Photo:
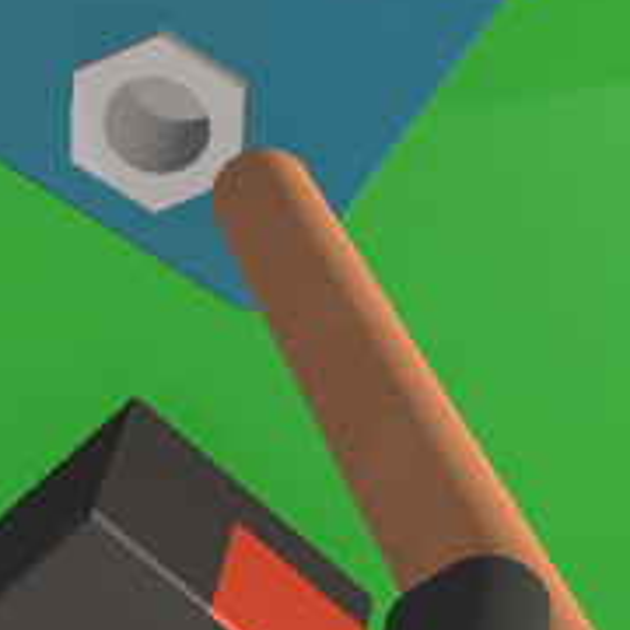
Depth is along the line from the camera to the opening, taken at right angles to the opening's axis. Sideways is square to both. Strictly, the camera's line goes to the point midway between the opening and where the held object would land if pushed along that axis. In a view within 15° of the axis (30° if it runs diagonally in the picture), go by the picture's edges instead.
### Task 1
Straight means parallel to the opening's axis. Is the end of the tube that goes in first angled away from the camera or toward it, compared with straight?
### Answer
away
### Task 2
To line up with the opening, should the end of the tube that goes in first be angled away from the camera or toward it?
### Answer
toward
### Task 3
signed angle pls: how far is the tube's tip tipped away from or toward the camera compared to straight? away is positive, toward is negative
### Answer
+13°
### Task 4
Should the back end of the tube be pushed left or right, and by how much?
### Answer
Left, 15°
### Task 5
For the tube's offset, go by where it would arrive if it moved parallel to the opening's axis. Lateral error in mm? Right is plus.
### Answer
14 mm
